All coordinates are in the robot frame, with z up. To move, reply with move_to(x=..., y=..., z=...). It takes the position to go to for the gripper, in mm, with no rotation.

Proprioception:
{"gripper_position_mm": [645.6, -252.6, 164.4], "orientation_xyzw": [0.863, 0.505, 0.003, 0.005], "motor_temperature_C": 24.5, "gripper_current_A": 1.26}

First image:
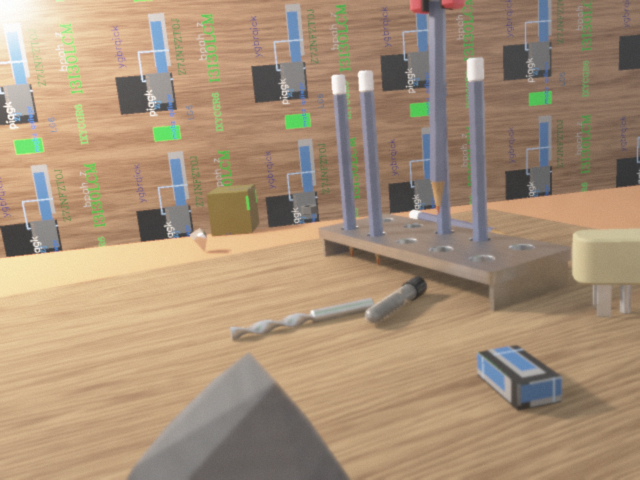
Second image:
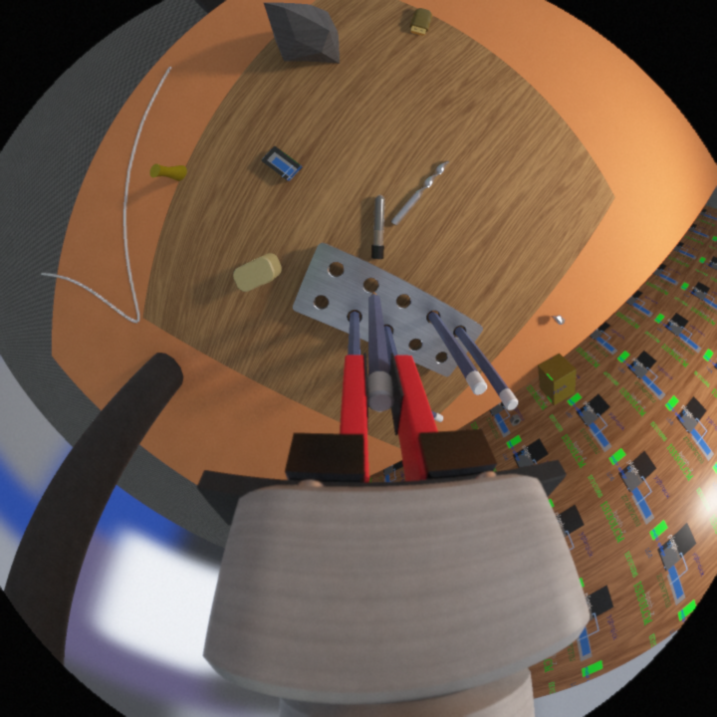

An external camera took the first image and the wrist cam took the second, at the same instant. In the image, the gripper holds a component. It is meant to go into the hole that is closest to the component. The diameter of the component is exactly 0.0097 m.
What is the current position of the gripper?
[645.6, -252.6, 164.4]
